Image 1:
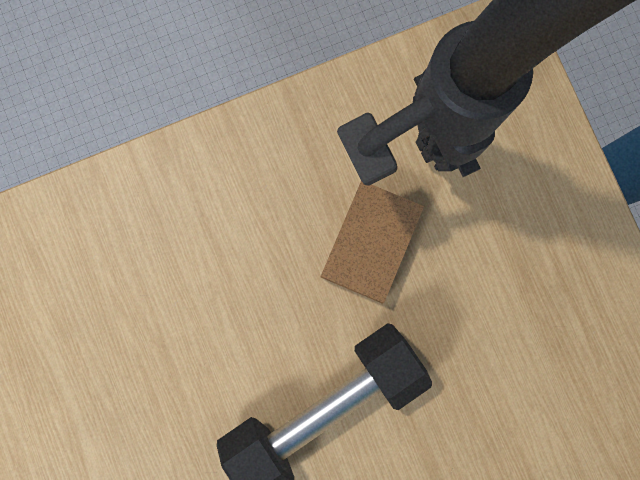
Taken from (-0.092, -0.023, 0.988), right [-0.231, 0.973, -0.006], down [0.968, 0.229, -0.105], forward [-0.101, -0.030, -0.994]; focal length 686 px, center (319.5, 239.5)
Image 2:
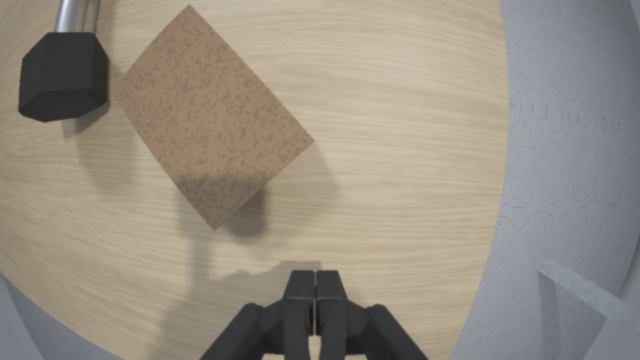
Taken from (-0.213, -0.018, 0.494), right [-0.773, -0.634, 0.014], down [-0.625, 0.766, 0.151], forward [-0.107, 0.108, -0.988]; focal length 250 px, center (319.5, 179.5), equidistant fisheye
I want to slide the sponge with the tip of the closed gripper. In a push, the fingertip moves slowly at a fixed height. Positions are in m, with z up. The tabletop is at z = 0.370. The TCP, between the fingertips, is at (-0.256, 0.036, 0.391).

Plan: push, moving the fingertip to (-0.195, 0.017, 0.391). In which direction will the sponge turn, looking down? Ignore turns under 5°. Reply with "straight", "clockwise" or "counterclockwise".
straight

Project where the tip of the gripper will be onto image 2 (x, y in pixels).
(233, 180)
